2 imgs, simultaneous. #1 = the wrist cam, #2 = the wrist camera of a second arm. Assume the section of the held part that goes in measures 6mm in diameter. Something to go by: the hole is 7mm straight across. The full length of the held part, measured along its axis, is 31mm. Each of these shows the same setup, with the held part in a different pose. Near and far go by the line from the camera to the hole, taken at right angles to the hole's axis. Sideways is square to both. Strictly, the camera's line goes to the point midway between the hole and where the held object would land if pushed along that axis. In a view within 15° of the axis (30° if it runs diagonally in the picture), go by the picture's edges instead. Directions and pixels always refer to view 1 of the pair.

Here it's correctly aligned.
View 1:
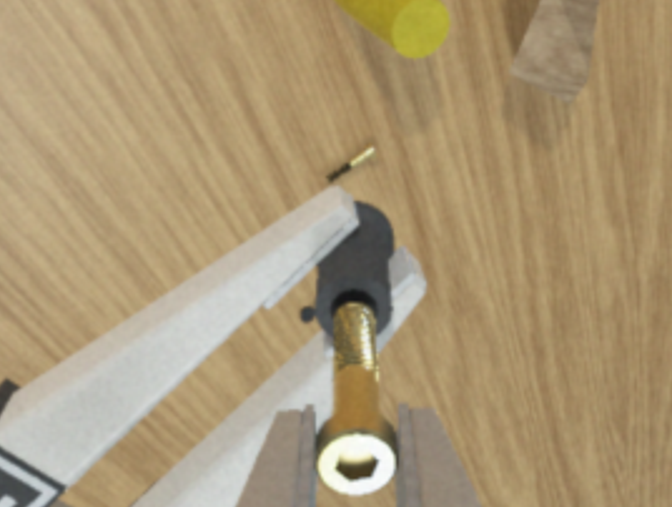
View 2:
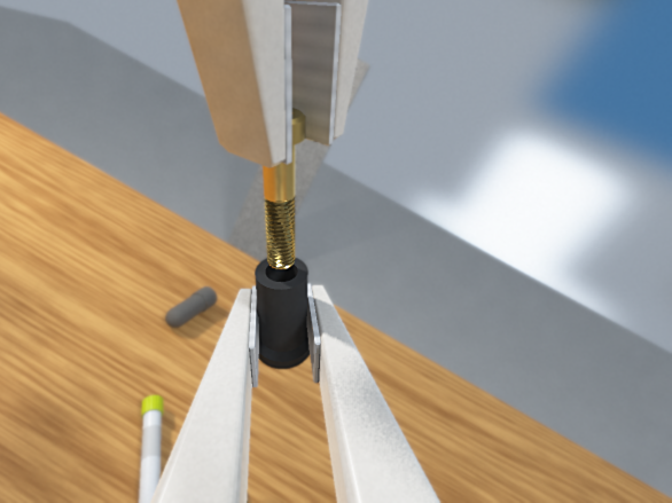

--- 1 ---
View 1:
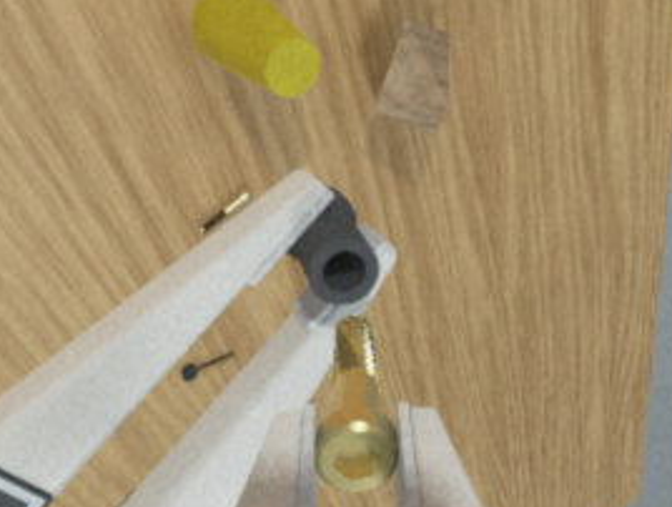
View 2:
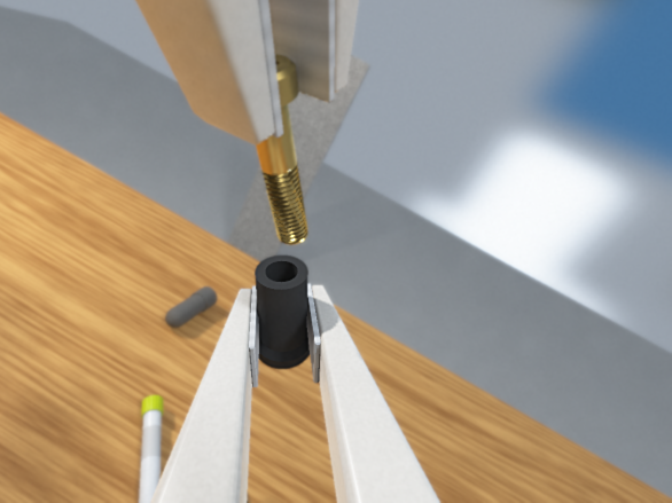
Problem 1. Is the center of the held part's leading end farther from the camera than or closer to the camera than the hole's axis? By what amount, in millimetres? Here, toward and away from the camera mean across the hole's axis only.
farther, 3.5 mm

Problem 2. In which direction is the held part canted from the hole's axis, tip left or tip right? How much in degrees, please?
right, 12°

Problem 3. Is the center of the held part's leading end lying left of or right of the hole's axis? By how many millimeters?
left, 2.9 mm
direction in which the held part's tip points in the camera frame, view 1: [-0.09, -0.39, 0.91]
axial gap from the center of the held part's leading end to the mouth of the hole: 12.1 mm

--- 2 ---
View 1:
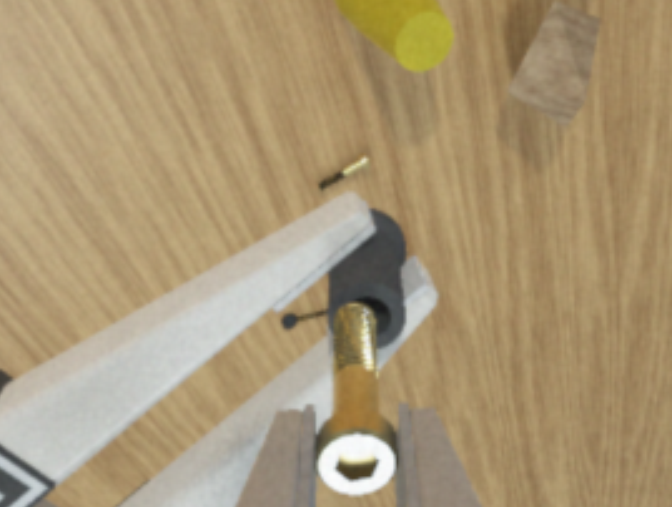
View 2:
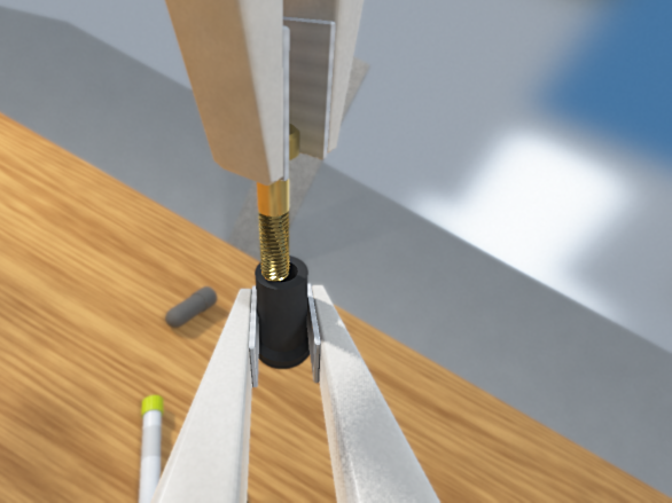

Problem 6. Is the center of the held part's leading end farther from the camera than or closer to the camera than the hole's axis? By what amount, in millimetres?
closer, 0.2 mm

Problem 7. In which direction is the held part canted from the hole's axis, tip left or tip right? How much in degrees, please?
0°

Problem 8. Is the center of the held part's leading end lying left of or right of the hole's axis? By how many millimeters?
left, 1.9 mm

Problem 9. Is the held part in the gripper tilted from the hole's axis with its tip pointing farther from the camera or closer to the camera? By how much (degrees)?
closer, 1°
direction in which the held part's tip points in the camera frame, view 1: [-0.10, -0.46, 0.88]
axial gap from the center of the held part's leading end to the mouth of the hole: 0.8 mm

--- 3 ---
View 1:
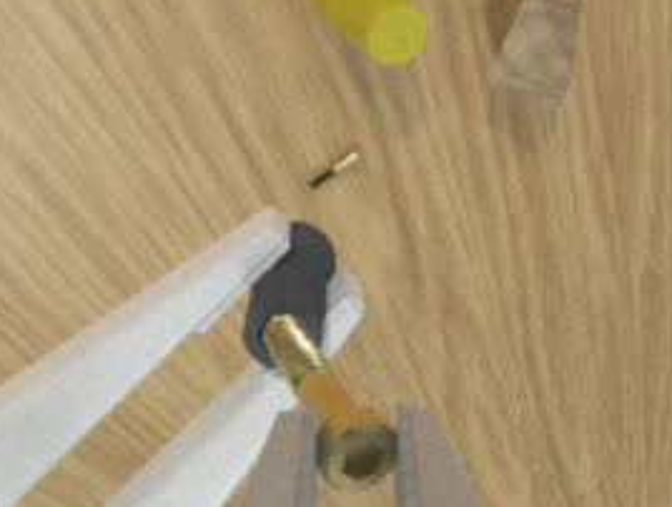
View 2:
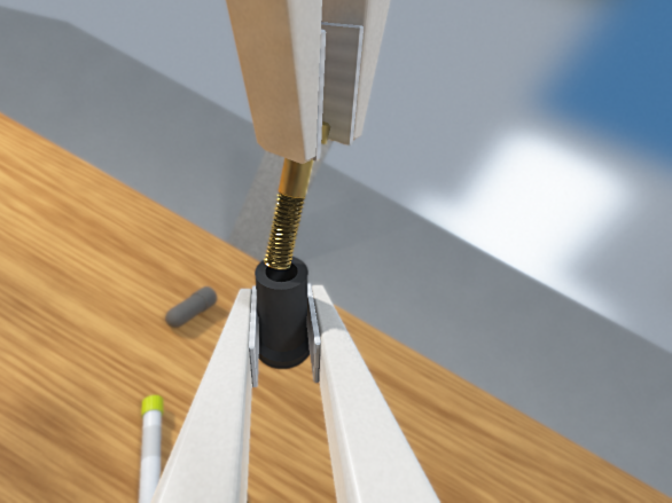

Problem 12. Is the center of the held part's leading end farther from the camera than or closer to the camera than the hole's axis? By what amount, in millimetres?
closer, 1.4 mm

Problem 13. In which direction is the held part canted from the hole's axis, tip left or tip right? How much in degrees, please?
left, 20°

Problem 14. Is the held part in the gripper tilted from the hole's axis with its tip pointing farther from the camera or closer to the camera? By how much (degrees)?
farther, 5°
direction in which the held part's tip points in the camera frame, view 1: [-0.44, -0.40, 0.80]
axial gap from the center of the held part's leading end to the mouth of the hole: 1.1 mm

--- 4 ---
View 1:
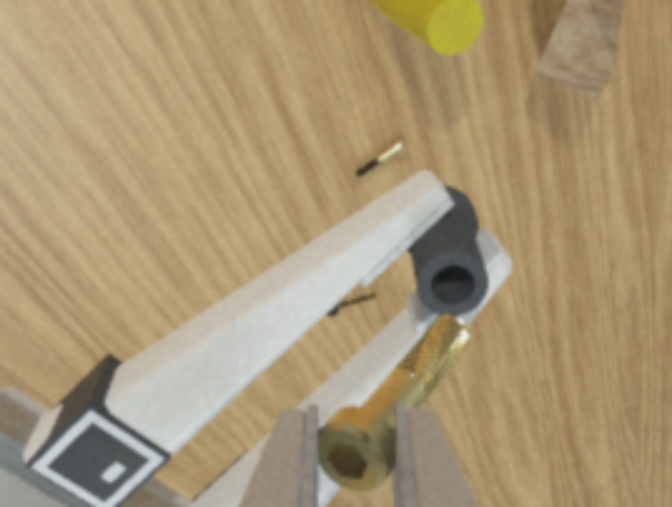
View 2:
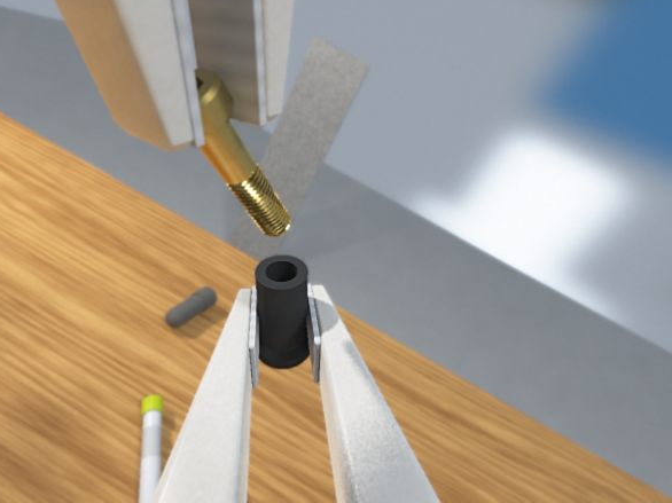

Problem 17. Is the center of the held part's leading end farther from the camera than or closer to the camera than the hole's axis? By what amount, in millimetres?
farther, 0.2 mm

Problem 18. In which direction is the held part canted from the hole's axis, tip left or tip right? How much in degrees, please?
right, 28°

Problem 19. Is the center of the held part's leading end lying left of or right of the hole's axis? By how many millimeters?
left, 1.7 mm

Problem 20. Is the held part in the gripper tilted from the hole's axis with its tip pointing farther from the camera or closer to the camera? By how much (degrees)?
farther, 9°
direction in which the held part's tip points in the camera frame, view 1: [0.40, -0.40, 0.83]
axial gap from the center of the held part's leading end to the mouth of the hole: 13.0 mm
